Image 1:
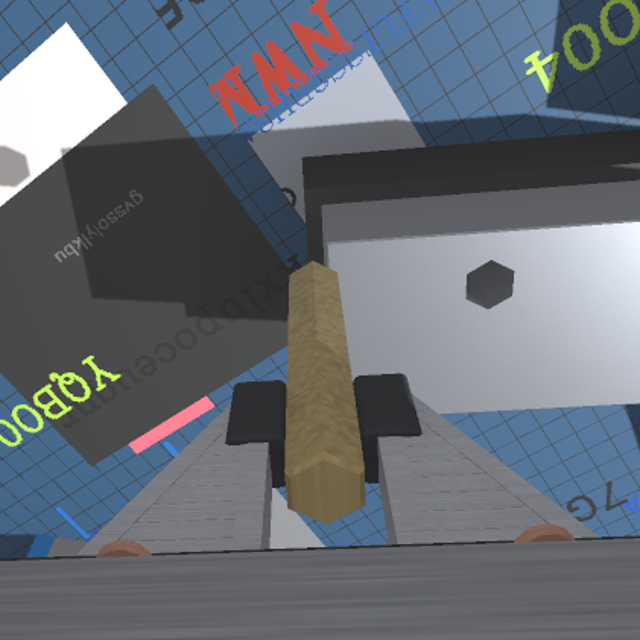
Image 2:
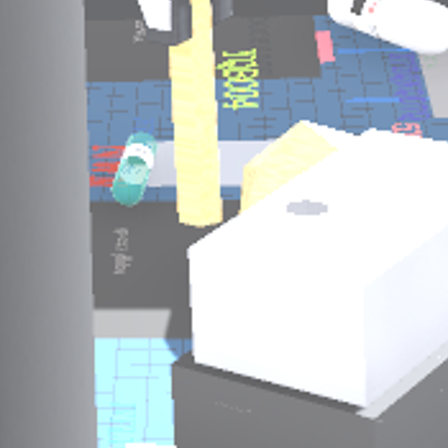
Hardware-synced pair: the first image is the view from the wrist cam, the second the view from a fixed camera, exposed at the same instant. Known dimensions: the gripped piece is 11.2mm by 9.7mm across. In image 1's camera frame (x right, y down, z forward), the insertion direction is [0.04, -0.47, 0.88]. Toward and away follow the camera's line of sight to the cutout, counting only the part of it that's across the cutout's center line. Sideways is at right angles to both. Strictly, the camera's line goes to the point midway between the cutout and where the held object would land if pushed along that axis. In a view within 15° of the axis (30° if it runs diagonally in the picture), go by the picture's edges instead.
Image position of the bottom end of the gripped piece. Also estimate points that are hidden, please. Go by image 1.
(313, 285)

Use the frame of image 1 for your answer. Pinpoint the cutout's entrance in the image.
(489, 285)

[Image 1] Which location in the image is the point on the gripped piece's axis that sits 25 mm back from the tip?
(316, 337)

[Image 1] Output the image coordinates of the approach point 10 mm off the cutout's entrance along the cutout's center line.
(501, 303)

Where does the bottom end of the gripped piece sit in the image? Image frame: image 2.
(200, 218)

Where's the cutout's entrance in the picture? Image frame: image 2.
(306, 208)

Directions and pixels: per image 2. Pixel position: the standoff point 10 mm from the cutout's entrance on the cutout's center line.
(304, 170)

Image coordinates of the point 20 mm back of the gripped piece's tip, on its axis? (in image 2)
(196, 139)

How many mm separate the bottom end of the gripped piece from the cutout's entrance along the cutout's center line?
10 mm

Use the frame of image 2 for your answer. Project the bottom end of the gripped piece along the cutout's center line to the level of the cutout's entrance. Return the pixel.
(202, 256)

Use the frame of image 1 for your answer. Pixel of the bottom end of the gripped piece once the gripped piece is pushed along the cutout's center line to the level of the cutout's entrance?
(312, 269)

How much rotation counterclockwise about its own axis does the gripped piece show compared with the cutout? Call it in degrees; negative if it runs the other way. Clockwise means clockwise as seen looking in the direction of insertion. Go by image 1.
0.0

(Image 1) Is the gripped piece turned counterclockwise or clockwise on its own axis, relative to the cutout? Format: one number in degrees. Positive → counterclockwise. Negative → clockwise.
0.0

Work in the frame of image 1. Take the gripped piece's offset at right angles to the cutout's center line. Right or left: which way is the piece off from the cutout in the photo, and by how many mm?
Left, 34 mm

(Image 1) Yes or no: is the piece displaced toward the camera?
Yes

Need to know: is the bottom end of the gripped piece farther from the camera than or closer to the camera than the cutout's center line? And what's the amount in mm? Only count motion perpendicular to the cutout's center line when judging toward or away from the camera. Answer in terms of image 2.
30 mm closer

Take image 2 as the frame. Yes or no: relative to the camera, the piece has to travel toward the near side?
No
